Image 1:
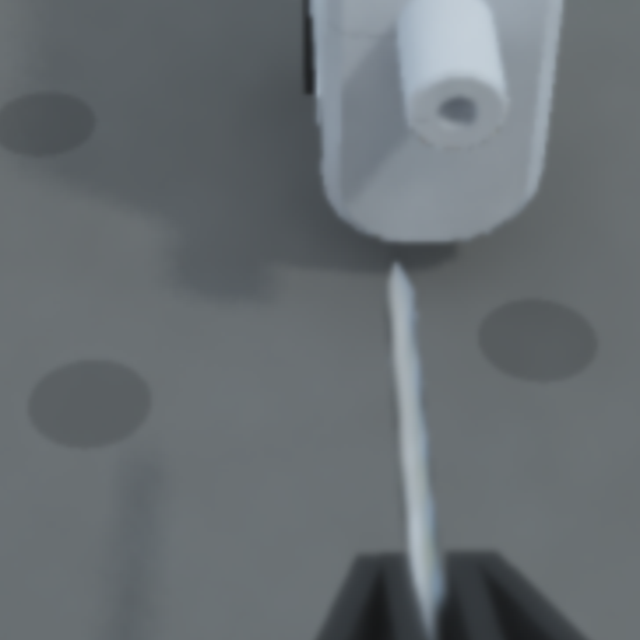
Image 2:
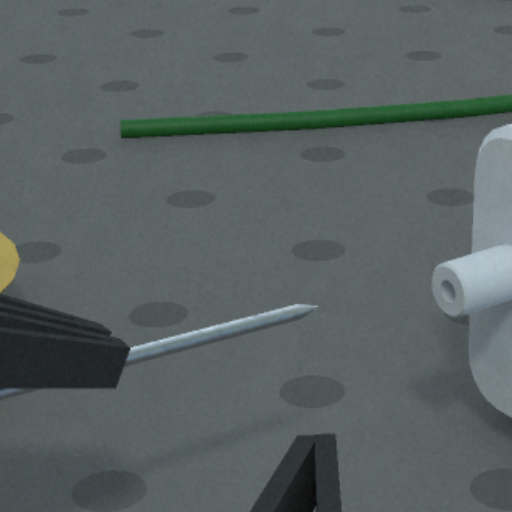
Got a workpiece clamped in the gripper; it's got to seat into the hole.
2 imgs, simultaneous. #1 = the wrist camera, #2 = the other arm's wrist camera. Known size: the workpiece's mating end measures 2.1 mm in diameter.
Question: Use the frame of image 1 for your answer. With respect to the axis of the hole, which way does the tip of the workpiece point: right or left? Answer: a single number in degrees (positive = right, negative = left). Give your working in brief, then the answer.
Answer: Tip at (396, 264)
30 mm back along its center line: (425, 586)
If it were straight, that would be at (431, 597)
The difference has a component of 4.2 px left
At about 16.74 px/mm, that's 4.2 / 16.74 = 0.3 mm
Its back end leans asin(0.3 / 30) = 1° that way, so its tip points right
Answer: +1
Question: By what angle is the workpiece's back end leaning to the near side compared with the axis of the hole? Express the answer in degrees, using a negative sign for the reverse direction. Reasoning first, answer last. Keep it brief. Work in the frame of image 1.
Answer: Tip at (396, 264)
30 mm back along its center line: (425, 586)
If it were straight, that would be at (431, 597)
The difference has a component of 11.6 px to the near side
At about 10.23 px/mm, that's 11.6 / 10.23 = 1.1 mm
Its back end leans asin(1.1 / 30) = 2° that way, so its tip points to the far side
Answer: +2
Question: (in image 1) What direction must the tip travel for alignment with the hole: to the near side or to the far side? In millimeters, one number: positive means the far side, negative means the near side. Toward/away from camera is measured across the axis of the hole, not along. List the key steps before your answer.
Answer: Image 1: tip at (396, 264), hole at (457, 113)
Image 2: tip at (317, 306), hole at (447, 291)
Let g be the gap along the axis, d the offset away from image 1's camera, and s the offset to the right in image 1
s ≈ -6.0 mm
In image 1 it looks 10.0 mm out along the axis: 0.61 g + 0.79 d + 0.03 s = 10.0
In image 2 it looks -3.5 mm across the axis (down is positive): 0.92 d + 0.39 s = -3.5
Solving: g = 18.3 mm, d = -1.3 mm
Answer: +1.3
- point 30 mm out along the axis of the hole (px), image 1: (499, 384)
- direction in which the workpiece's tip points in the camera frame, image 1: [-0.02, -0.67, 0.74]
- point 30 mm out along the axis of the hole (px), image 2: (268, 349)
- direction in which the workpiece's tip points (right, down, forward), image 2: [0.83, -0.21, 0.52]
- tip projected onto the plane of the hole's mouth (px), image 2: (420, 274)
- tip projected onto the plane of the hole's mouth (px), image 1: (380, 111)
